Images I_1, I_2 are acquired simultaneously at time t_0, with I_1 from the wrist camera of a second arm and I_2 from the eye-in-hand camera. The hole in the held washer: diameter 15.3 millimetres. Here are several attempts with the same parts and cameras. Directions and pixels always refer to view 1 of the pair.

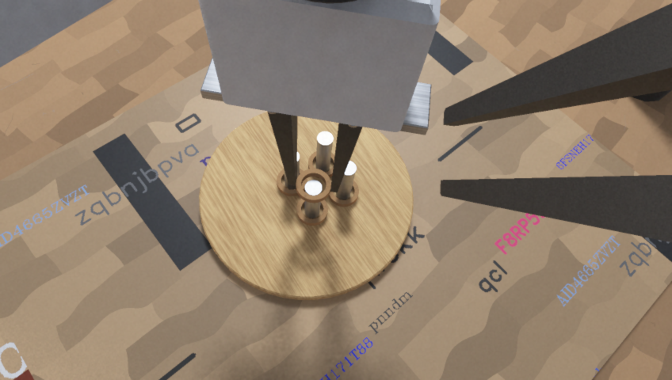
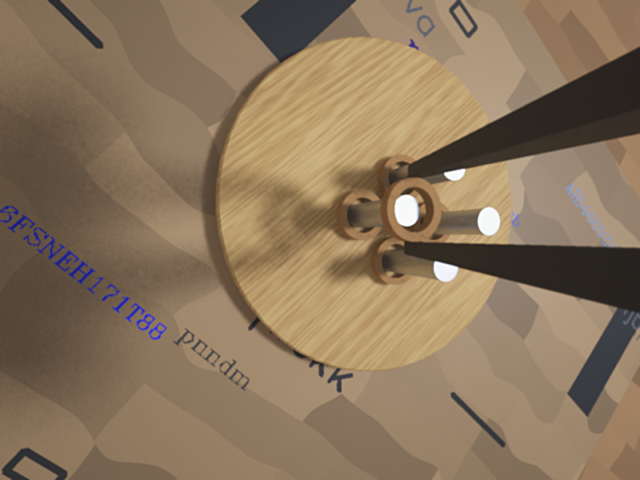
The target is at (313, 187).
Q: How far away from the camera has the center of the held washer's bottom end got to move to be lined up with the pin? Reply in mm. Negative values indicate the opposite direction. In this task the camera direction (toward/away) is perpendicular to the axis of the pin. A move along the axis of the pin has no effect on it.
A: 0

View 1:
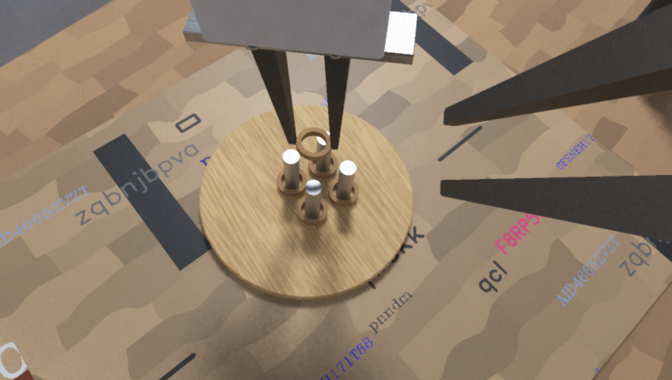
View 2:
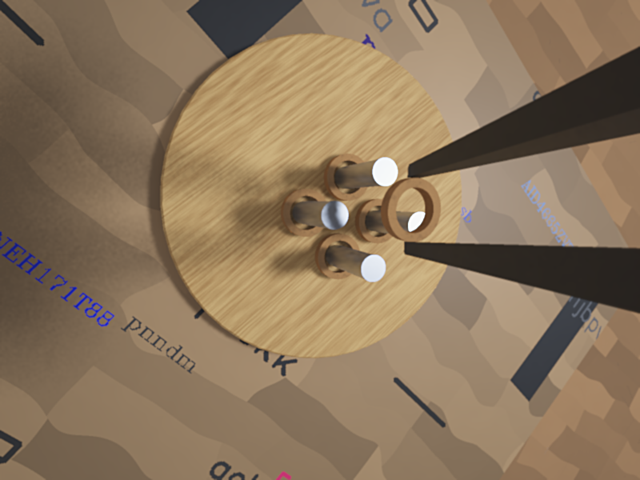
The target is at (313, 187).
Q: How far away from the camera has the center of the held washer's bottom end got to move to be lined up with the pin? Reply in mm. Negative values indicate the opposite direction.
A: -21

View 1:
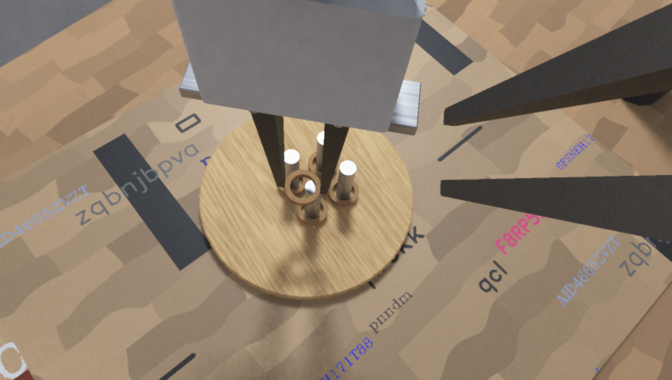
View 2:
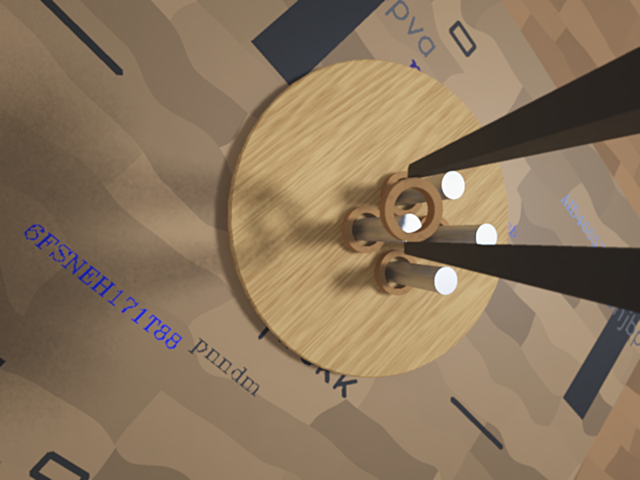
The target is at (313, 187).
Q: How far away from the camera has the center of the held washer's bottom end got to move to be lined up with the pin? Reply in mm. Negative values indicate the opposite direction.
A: 5
